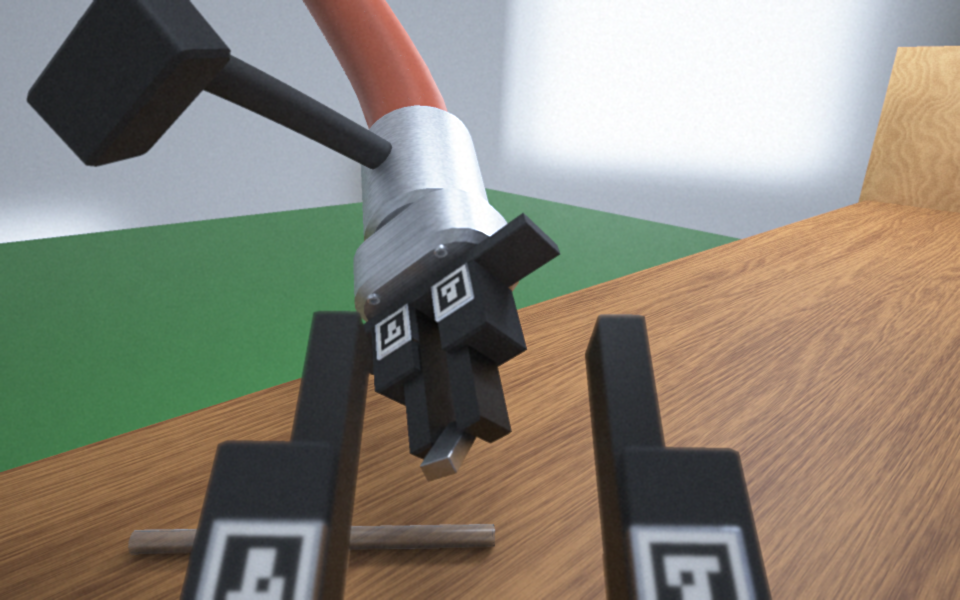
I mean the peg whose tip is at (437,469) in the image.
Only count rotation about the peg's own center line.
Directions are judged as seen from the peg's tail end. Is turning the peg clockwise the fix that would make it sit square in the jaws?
yes
